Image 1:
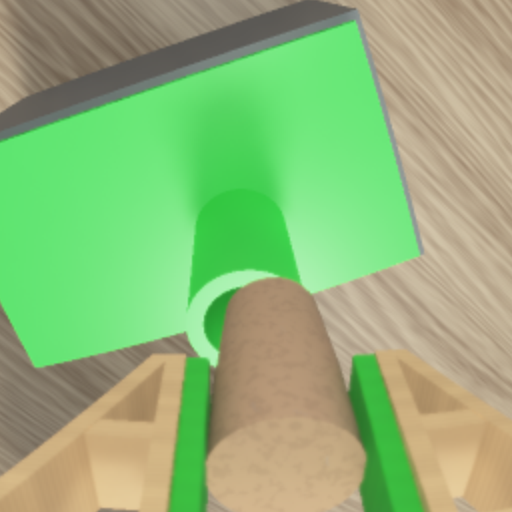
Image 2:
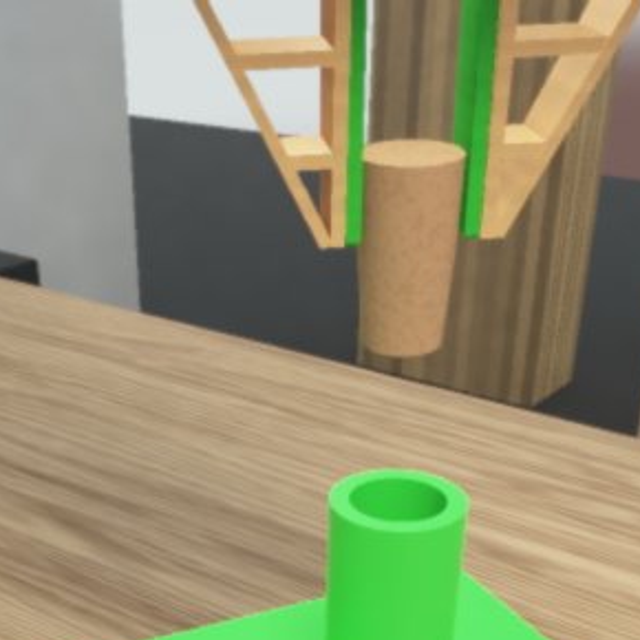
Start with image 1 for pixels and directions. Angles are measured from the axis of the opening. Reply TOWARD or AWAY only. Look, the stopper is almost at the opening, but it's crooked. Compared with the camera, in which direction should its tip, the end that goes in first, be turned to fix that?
AWAY
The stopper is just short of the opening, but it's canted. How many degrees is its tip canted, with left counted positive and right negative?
-2°
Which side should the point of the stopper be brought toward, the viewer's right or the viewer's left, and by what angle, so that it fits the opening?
The viewer's left, 2°
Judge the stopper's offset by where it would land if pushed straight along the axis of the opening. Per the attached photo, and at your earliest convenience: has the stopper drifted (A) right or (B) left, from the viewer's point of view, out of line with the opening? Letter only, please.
A
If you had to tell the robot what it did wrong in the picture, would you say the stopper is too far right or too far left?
I'd say it's too far right.
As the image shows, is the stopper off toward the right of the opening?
Yes
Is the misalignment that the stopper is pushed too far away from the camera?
No
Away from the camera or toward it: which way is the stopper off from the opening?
toward
